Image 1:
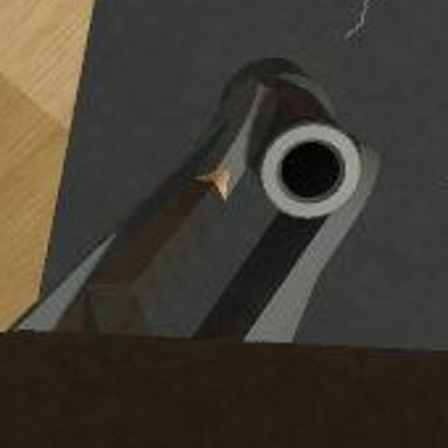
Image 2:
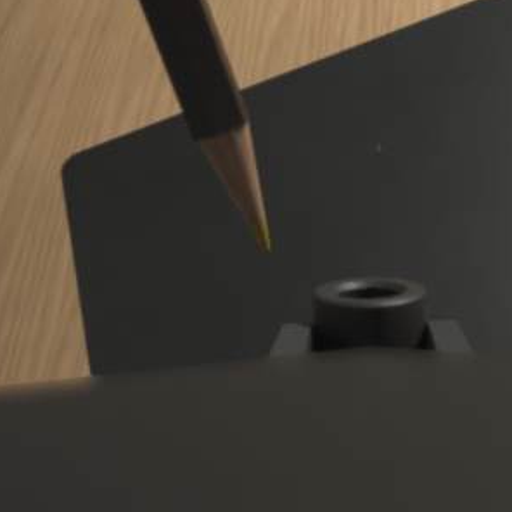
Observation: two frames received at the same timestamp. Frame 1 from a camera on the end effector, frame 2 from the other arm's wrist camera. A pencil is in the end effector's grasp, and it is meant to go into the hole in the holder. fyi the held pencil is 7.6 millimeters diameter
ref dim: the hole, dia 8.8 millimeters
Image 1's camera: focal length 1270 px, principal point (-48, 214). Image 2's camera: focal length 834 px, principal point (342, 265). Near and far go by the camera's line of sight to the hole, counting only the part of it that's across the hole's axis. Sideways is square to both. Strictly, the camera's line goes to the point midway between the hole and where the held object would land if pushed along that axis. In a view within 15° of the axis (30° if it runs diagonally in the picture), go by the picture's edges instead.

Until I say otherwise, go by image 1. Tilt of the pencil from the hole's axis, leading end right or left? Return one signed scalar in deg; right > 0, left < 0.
16.3
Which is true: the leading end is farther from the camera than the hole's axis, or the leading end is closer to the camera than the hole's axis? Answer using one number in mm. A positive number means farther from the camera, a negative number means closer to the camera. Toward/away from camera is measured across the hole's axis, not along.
-8.3
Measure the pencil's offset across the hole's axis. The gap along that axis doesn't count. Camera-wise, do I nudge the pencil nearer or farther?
farther
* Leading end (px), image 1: (225, 170)
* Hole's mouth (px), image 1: (310, 171)
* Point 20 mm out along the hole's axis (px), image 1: (337, 213)
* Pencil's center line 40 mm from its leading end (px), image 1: (153, 261)
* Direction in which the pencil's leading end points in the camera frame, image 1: [0.40, -0.30, 0.87]
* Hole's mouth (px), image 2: (368, 289)
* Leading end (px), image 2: (267, 250)
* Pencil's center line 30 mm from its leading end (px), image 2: (178, 14)
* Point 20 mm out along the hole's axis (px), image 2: (365, 137)
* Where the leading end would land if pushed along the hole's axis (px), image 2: (270, 301)
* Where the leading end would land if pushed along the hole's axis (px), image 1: (220, 158)
